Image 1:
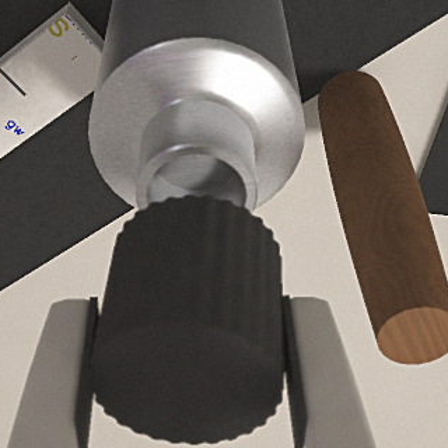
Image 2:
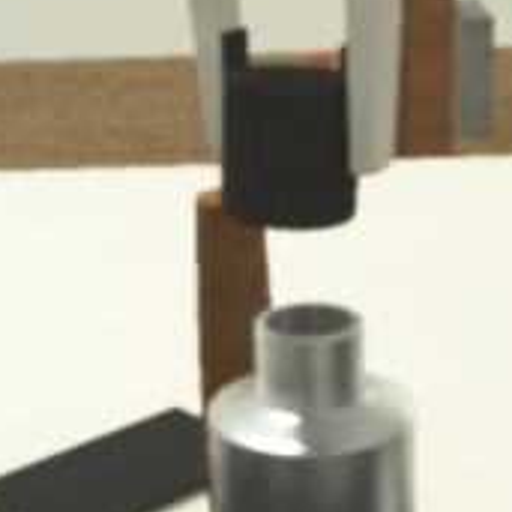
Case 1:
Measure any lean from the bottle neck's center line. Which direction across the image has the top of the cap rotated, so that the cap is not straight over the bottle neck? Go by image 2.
Right

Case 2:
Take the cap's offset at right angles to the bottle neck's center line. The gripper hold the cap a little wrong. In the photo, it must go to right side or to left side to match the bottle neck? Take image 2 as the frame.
Right side

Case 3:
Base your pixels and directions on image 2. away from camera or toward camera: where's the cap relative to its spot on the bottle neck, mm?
toward camera, 5.1 mm

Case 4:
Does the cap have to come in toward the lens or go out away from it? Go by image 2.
out
